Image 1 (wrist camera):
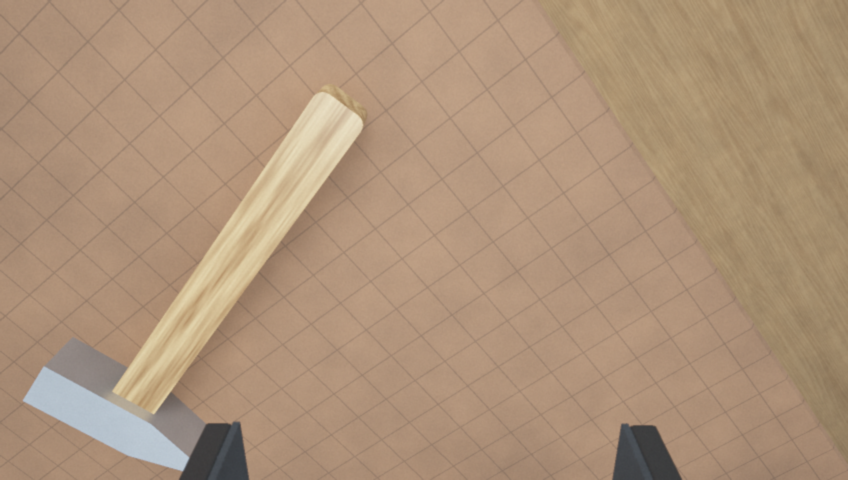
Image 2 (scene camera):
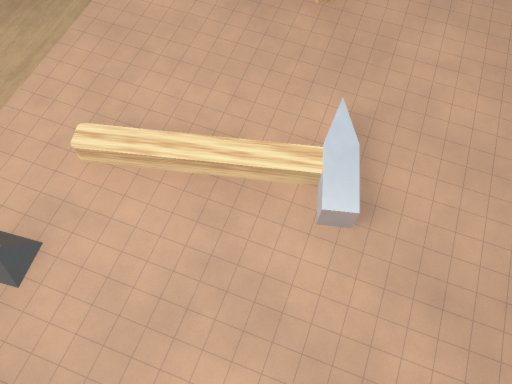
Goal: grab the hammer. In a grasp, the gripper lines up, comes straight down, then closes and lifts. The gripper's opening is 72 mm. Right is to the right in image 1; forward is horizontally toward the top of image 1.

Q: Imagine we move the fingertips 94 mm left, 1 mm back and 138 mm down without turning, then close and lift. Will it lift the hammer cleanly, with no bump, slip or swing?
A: No

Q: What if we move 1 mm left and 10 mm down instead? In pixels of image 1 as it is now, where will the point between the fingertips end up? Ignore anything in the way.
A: [427, 427]

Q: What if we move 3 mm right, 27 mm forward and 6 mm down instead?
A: [445, 326]

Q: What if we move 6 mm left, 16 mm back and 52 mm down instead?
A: [409, 369]

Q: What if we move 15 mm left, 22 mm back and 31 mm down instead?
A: [370, 439]

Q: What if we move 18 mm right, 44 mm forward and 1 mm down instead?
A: [540, 257]

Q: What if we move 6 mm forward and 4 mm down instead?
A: [430, 424]
